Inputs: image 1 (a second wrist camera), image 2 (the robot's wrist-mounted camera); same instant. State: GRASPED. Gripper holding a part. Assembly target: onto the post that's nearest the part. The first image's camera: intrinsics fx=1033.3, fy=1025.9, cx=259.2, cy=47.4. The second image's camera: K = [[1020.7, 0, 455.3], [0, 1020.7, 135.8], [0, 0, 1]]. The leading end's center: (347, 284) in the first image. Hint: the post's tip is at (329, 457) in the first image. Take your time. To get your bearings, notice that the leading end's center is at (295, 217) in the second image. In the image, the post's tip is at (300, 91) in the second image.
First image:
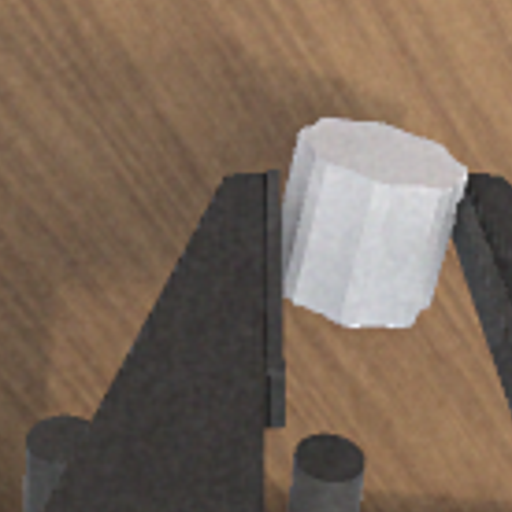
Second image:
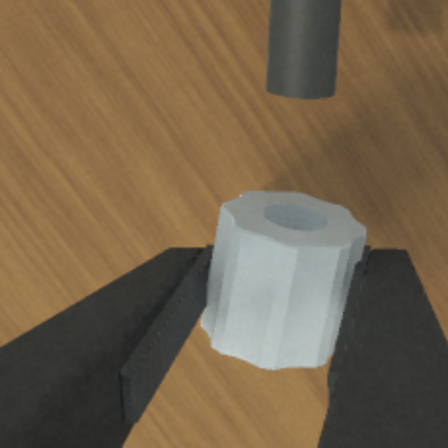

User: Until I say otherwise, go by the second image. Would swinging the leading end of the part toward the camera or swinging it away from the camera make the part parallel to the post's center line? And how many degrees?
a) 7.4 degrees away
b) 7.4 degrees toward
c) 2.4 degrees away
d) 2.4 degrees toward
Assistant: c
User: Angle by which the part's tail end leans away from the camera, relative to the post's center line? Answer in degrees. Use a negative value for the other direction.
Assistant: 2.4
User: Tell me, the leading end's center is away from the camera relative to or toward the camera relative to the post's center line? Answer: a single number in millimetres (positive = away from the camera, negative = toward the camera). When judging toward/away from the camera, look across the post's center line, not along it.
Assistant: 7.8
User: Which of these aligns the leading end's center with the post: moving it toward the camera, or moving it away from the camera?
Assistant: Toward
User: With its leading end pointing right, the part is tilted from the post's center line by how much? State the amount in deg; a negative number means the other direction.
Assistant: 7.0
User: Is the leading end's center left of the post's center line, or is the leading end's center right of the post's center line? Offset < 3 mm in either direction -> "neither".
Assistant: neither
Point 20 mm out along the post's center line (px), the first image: (347, 318)
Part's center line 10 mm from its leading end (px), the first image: (366, 214)
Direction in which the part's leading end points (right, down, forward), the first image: [-0.21, 0.94, 0.27]
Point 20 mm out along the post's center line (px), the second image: (291, 236)
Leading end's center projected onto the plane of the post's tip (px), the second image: (303, 79)
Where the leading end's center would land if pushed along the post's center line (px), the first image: (331, 417)
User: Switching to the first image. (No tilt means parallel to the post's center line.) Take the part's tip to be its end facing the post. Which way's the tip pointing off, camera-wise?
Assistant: Toward the camera.
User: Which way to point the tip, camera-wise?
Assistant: Away from the camera.
